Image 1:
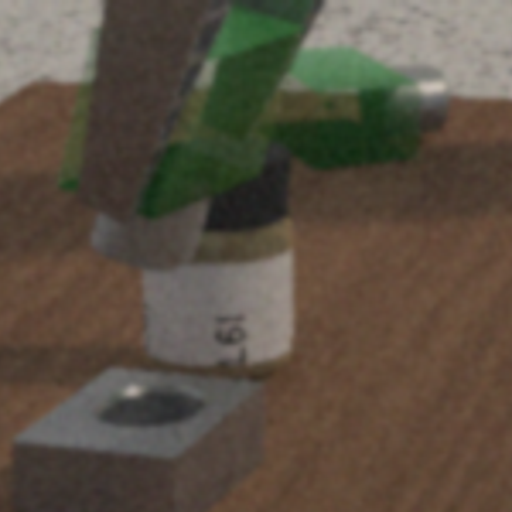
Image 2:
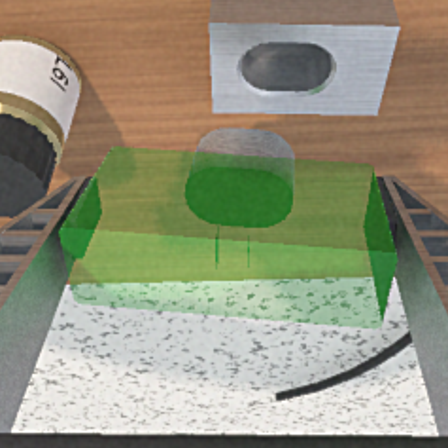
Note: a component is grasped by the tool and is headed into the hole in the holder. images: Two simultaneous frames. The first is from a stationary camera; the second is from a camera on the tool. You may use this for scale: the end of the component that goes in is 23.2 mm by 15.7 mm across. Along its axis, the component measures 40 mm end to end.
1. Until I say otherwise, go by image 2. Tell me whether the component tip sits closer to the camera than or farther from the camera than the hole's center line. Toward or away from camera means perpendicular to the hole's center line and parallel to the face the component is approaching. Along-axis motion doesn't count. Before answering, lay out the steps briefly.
Image 2: tip at (245, 155), hole at (286, 70)
Image 1: tip at (141, 252), hole at (151, 405)
Let g be the gap along the axis, d the offset away from image 2's camera, and s the offset to the right in image 2
s ≈ -10.4 mm
In image 2 it looks 19.1 mm out along the axis: 0.65 g + 0.76 d + 0.04 s = 19.1
In image 1 it looks 26.5 mm out along the axis: 0.96 g + 0.09 d - 0.28 s = 26.5
Solving: g = 24.1 mm, d = 5.1 mm
Final answer: farther
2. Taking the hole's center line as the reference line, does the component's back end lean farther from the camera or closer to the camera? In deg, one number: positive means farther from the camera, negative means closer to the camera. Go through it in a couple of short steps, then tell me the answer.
Tip at (245, 155)
30 mm back along its center line: (231, 243)
If it were straight, that would be at (243, 268)
The difference has a component of 20.8 px closer to the camera
At about 2.7 px/mm, that's 20.8 / 2.7 = 7.7 mm
Its back end leans asin(7.7 / 30) = 15° that way, so its tip points farther from the camera
Final answer: -15
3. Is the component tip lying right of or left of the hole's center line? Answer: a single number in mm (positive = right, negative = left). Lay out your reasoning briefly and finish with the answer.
Tip at (245, 155), hole at (286, 70)
Gap along the axis ≈ 24.2 mm
Pushed straight in, it lands at (246, 86)
Its miss has a component of 40.3 px left
Scale that way ≈ 3.86 px/mm
Offset = 40.3 / 3.86 = 10.4 mm
Final answer: -10.4
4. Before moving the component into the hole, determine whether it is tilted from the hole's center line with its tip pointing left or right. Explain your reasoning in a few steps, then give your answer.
Tip at (245, 155)
30 mm back along its center line: (231, 243)
If it were straight, that would be at (243, 268)
The difference has a component of 10.3 px left
At about 5.07 px/mm, that's 10.3 / 5.07 = 2.0 mm
Its back end leans asin(2.0 / 30) = 4° that way, so its tip points right
Final answer: right
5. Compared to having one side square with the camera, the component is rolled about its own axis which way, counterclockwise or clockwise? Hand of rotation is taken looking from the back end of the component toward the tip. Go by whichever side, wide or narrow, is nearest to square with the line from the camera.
counterclockwise
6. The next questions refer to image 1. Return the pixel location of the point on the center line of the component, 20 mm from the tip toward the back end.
(172, 141)
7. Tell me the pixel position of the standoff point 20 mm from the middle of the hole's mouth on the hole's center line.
(151, 293)
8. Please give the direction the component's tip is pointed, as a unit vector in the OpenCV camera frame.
[-0.23, 0.87, 0.44]
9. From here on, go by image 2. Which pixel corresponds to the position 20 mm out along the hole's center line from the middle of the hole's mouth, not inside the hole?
(289, 127)
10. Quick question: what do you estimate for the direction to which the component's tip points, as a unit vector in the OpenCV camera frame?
[0.09, -0.57, 0.82]
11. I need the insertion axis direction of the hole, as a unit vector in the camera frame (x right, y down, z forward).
[0.01, -0.76, 0.65]
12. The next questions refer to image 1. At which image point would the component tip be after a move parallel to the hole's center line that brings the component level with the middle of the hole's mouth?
(142, 386)
